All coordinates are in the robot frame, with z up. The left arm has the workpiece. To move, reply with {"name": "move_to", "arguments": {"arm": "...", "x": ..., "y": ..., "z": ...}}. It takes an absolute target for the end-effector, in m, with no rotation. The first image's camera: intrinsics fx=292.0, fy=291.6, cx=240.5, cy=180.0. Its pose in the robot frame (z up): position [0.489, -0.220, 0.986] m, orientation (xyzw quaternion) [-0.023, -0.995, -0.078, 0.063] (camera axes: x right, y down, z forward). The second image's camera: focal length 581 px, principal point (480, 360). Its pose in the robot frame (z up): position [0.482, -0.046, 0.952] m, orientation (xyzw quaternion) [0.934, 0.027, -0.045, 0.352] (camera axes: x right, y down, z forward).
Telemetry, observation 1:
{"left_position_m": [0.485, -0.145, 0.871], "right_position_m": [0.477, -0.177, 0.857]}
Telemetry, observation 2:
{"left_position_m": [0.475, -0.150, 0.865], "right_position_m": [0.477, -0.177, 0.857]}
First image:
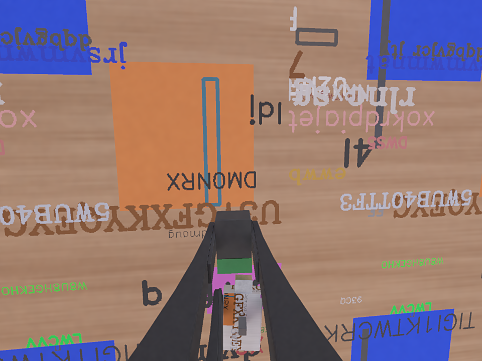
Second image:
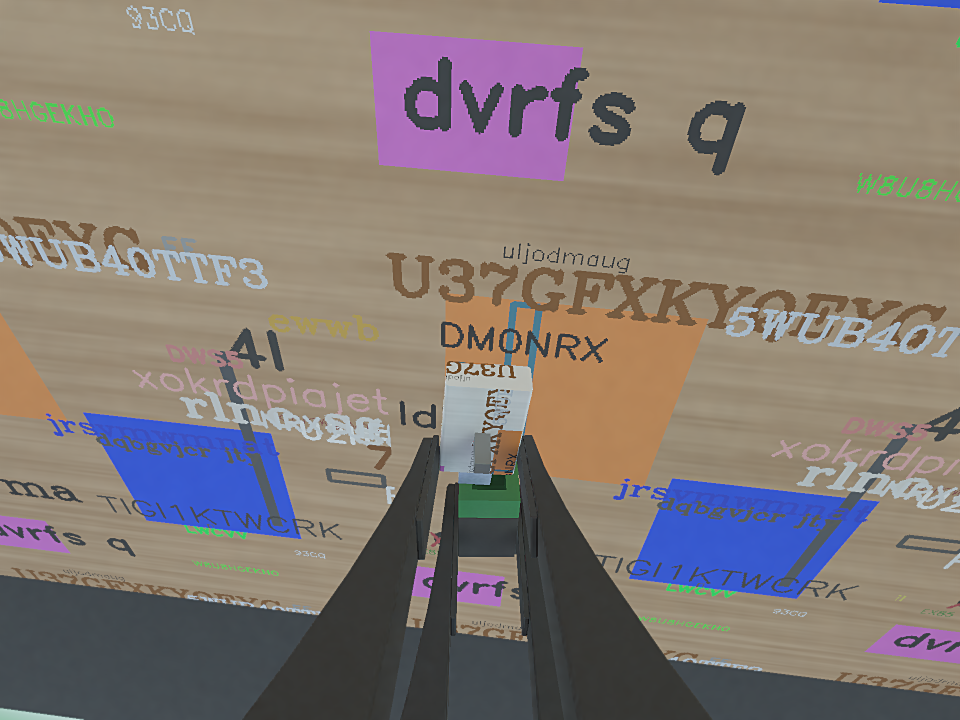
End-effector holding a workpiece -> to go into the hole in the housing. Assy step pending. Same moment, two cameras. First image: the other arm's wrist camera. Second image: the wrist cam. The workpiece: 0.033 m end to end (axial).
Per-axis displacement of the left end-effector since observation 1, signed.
[-0.010, -0.005, -0.006]
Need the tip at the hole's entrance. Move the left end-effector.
{"name": "move_to", "arguments": {"arm": "left", "x": 0.479, "y": -0.154, "z": 0.863}}
